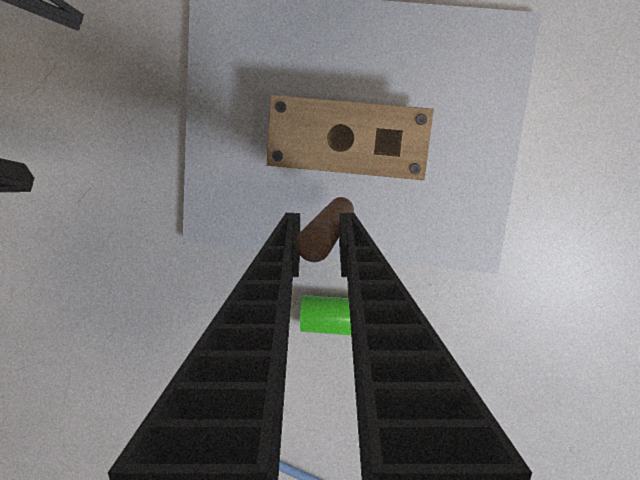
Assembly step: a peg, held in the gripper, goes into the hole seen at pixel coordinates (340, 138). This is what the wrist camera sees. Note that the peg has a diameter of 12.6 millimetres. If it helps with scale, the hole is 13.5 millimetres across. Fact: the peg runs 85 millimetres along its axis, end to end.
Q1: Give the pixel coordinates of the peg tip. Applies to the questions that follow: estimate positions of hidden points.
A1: (341, 209)

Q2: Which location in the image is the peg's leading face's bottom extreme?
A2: (341, 218)

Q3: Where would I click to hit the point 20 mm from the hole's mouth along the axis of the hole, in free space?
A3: (338, 139)

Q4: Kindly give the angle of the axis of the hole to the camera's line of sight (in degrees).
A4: 3

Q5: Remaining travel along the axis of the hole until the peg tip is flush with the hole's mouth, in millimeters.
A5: Can't tell exactly from nearly end-on: roughly 0 to 23 mm. A side view would help.

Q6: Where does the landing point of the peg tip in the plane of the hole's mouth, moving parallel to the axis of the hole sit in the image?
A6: (342, 206)

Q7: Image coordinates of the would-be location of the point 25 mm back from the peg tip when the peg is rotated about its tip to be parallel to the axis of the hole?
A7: (339, 218)

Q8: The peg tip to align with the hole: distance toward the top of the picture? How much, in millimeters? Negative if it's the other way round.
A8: +34

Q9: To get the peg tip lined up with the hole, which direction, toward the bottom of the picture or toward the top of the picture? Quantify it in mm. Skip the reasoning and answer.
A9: 34 mm up

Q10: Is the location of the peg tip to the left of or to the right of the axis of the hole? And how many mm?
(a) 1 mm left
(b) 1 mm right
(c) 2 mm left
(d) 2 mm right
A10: b

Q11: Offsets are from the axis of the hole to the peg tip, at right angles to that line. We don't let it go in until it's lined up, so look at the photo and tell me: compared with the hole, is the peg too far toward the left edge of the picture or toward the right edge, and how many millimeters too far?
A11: Toward the right edge, 1 mm

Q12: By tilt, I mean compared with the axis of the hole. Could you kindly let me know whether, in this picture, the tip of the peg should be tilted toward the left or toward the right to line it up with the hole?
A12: The tip should be tilted toward the left.

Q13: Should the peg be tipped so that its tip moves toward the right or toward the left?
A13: Its tip should move toward the left.
